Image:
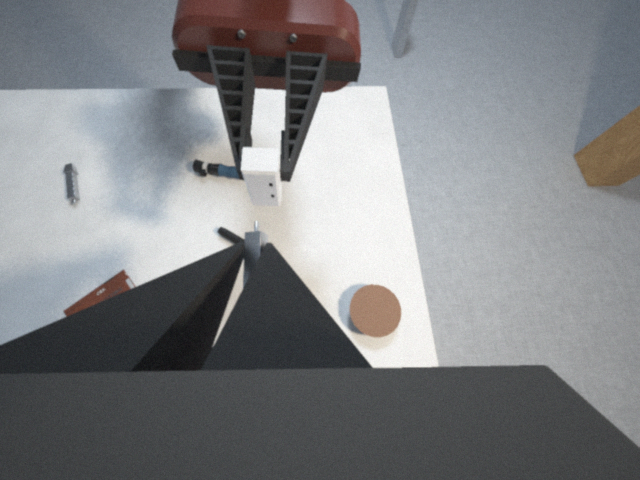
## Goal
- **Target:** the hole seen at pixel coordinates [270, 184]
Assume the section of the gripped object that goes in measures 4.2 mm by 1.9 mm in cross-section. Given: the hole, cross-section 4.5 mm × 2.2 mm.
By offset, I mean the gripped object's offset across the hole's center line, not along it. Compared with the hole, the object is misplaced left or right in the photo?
Left
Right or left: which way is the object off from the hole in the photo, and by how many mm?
Left, 7 mm
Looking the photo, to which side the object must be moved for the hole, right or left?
Right
